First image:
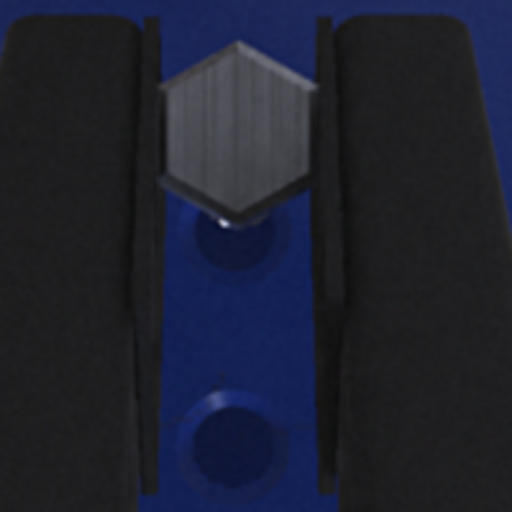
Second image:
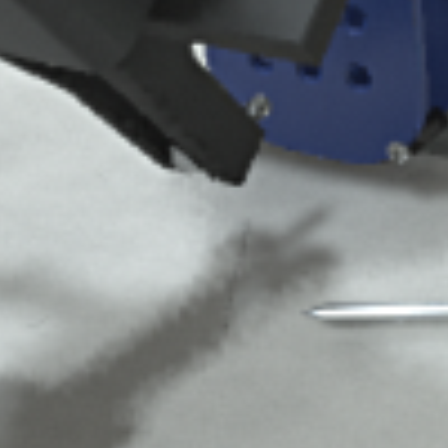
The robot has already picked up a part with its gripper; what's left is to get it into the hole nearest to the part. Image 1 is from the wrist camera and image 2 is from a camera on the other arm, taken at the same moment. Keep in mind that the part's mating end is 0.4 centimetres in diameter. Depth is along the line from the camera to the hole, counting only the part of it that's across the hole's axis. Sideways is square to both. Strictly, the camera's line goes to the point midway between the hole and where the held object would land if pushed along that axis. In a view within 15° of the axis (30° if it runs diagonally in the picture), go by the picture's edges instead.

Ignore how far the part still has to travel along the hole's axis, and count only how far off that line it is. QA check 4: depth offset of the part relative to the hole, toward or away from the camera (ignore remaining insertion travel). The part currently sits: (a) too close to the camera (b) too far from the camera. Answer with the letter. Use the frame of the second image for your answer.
b

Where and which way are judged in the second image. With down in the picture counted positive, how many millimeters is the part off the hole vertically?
0.6 mm
